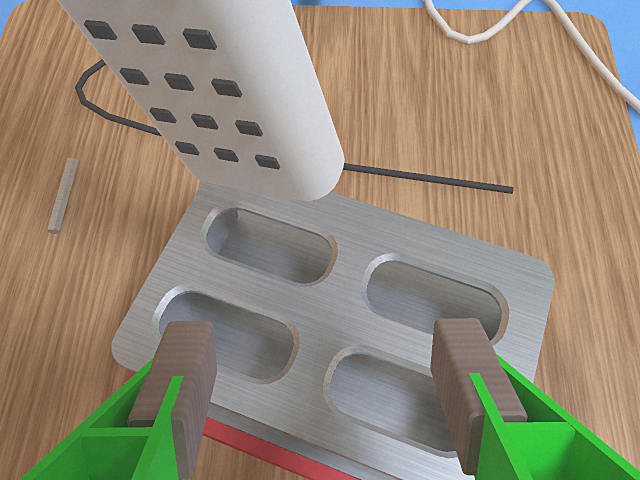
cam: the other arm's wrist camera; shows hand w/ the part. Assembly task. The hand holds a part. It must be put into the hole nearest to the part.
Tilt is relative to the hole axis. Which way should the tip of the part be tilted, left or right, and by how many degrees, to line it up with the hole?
Left, 13 degrees
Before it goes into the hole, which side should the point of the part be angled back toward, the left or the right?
It should be angled back toward the left.
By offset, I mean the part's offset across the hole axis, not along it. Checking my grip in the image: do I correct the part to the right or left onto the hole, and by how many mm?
Left, 2.9 mm
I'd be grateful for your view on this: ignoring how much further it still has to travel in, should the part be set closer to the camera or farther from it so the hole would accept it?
farther
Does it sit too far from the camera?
No.
